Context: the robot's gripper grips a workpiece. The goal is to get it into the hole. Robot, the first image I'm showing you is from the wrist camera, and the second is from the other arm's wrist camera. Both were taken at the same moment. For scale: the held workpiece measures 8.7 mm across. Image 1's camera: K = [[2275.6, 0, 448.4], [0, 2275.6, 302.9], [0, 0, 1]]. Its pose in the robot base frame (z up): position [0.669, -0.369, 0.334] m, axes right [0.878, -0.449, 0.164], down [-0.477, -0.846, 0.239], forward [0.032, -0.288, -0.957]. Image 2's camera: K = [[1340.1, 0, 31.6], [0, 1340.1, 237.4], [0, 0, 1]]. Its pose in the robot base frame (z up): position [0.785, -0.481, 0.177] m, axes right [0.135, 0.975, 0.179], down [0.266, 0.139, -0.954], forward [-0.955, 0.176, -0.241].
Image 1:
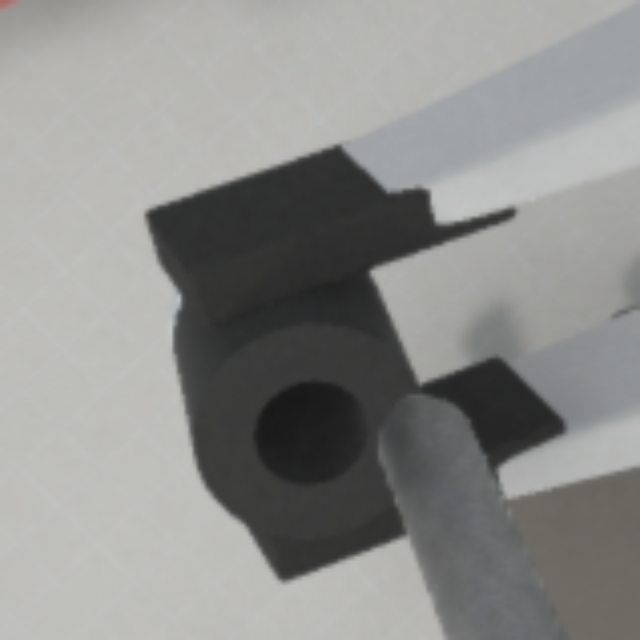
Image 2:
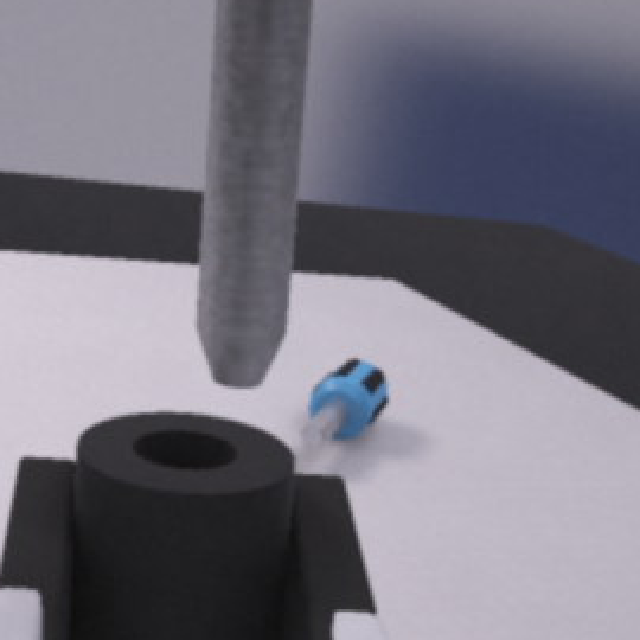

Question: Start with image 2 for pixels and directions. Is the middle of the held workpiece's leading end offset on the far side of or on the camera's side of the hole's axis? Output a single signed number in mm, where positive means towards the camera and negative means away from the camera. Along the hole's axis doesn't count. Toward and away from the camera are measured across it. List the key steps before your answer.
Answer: Image 2: tip at (237, 380), hole at (185, 449)
Image 1: tip at (414, 417), hole at (311, 433)
Let g be the gap along the axis, d the offset away from image 2's camera, and s the offset to the right in image 2
s ≈ 4.8 mm
In image 2 it looks 7.0 mm out along the axis: 0.93 g + 0.36 d - 0.01 s = 7.0
In image 1 it looks 9.4 mm across the axis (right is positive): -1.0 d + 0.09 s = 9.4
Solving: g = 11.0 mm, d = -9.0 mm
=> +9.0
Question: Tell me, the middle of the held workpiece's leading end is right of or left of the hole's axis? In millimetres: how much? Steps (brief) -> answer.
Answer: Tip at (237, 380), hole at (185, 449)
Gap along the axis ≈ 11.1 mm
Pushed straight in, it lands at (229, 487)
Its miss has a component of 47.1 px right
Scale that way ≈ 9.9 px/mm
Offset = 47.1 / 9.9 = 4.8 mm
=> 4.8 mm right
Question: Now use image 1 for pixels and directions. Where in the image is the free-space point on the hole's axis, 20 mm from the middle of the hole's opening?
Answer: (341, 530)
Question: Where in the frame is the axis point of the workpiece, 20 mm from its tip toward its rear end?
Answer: (456, 519)
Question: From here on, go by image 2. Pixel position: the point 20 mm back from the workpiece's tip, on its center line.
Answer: (251, 176)
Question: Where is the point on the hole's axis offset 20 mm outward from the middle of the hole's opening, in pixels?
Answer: (196, 265)
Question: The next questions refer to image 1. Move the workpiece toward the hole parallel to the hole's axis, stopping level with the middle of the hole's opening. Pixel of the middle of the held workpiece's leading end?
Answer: (394, 369)
